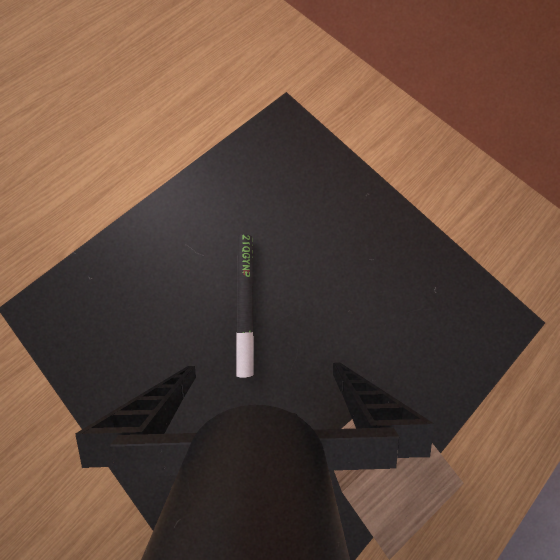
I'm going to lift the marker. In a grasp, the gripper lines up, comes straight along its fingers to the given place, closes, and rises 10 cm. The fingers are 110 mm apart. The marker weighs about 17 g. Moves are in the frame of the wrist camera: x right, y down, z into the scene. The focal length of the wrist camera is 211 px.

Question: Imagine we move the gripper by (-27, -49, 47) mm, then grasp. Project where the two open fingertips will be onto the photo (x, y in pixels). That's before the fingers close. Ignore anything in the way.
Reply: (188, 303) and (295, 302)

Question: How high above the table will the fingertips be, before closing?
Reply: 7 mm

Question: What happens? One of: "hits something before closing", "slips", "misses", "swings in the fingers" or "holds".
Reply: holds
